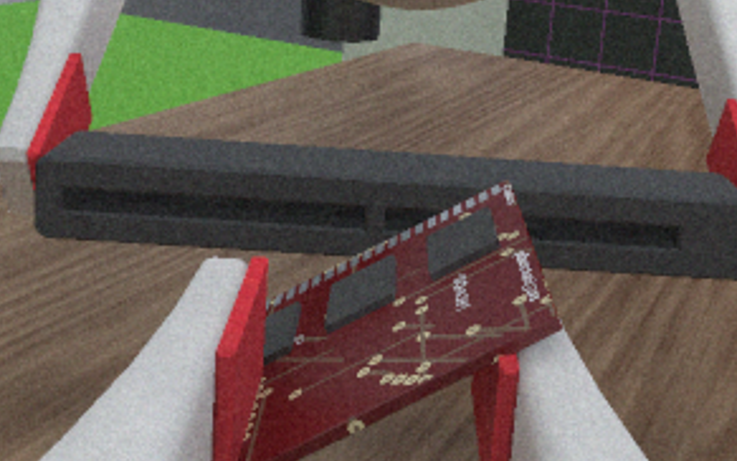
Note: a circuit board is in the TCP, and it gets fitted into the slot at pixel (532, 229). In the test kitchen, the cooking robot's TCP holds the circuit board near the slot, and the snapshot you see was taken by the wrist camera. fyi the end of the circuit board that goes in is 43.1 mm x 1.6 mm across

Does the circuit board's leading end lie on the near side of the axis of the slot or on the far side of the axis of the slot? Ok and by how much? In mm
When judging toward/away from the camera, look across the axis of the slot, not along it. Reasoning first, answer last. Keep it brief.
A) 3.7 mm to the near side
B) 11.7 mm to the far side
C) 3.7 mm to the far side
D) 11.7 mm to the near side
Leading end at (373, 252), slot at (532, 229)
Gap along the axis ≈ 10.0 mm
Pushed straight in, it lands at (375, 229)
Its miss has a component of 23.7 px to the near side
Scale that way ≈ 6.35 px/mm
Offset = 23.7 / 6.35 = 3.7 mm
Answer: A
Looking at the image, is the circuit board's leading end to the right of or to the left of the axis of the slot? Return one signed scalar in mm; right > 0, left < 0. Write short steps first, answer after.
Leading end at (373, 252), slot at (532, 229)
Gap along the axis ≈ 10.0 mm
Pushed straight in, it lands at (375, 229)
Its miss has a component of 155.5 px left
Scale that way ≈ 6.63 px/mm
Offset = 155.5 / 6.63 = 23.5 mm
Answer: -23.5
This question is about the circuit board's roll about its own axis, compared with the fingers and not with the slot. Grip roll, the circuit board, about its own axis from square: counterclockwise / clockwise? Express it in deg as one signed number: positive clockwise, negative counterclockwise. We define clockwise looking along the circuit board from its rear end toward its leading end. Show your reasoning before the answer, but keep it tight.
Across its leading end, its midline runs from (240, 319) to (508, 184)
Square in the fingers, that would run from (221, 243) to (523, 261)
So it's rolled about 32° counterclockwise
Answer: -32
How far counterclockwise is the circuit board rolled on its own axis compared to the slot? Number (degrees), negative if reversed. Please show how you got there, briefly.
Across its leading end, its midline runs from (240, 319) to (508, 184)
Matched to the slot, that would run from (221, 243) to (523, 261)
So it's rolled about 32° counterclockwise
Answer: 32
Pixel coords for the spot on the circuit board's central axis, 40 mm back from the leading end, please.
(363, 386)
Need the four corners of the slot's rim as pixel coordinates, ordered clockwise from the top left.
(385, 209), (680, 228), (677, 249), (383, 231)
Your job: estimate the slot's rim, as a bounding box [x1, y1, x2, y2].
[383, 209, 680, 249]
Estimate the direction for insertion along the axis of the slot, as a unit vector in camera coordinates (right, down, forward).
[-0.04, -0.16, 0.99]
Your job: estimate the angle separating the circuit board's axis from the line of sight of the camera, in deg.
20°
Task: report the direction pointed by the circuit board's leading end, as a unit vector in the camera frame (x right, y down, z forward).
[-0.04, -0.16, 0.99]
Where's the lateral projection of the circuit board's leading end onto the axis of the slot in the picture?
(541, 252)
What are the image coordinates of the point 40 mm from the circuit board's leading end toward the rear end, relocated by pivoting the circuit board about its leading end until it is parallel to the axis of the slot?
(362, 387)
